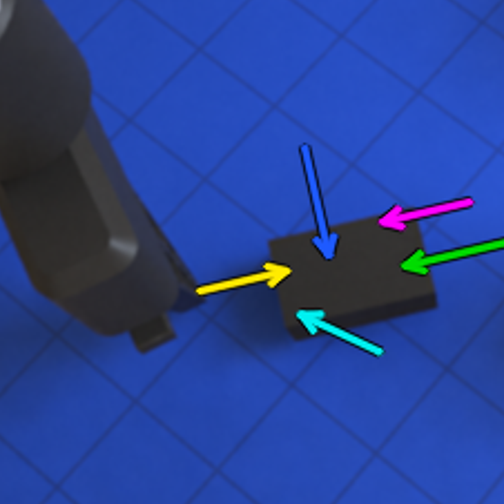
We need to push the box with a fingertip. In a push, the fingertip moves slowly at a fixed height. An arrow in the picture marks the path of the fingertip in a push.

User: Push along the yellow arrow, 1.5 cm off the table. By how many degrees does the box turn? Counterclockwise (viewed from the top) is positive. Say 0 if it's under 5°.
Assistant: 0
